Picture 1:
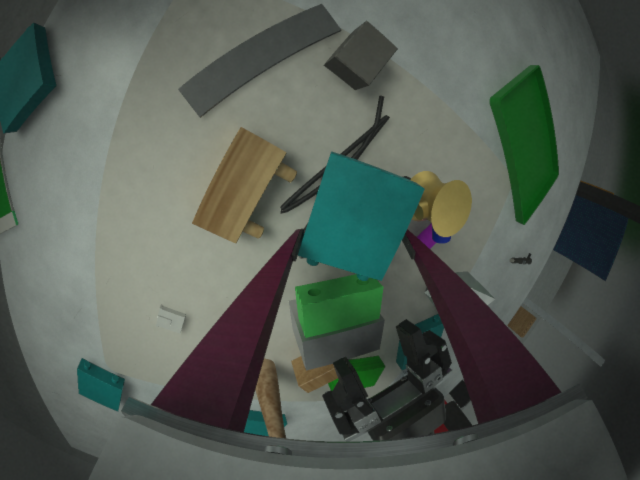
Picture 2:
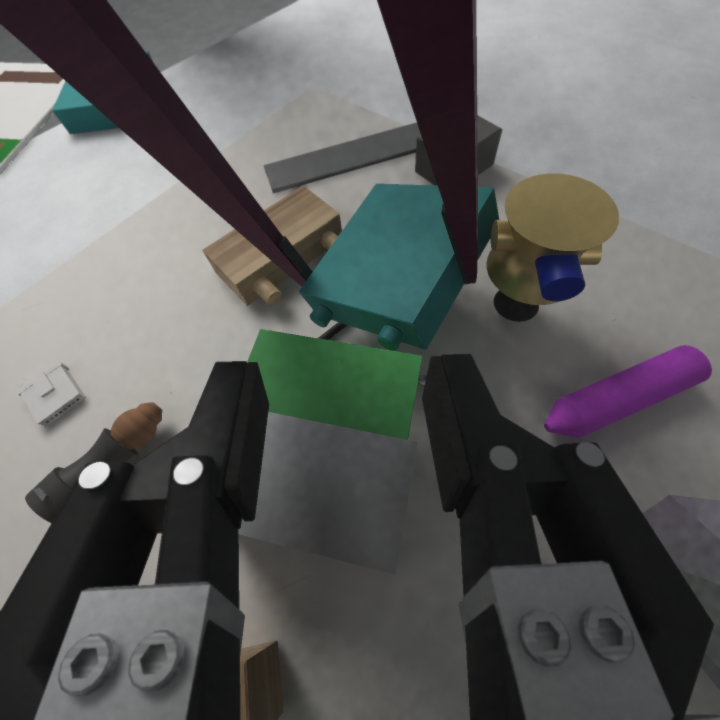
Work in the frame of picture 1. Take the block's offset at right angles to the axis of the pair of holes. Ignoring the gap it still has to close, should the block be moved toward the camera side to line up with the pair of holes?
Yes
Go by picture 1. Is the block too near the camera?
No
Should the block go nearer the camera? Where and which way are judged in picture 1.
Yes
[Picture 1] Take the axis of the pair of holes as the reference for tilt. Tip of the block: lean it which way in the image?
Right
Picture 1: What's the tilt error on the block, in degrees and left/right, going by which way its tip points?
20° left
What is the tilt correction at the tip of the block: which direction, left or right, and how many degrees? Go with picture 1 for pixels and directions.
Right, 20°
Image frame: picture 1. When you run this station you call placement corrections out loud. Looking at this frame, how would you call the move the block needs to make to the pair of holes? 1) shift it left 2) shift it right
2
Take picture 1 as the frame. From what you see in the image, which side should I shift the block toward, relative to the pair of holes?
The right
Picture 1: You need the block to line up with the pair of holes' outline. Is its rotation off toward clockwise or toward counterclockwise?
It's off toward clockwise.
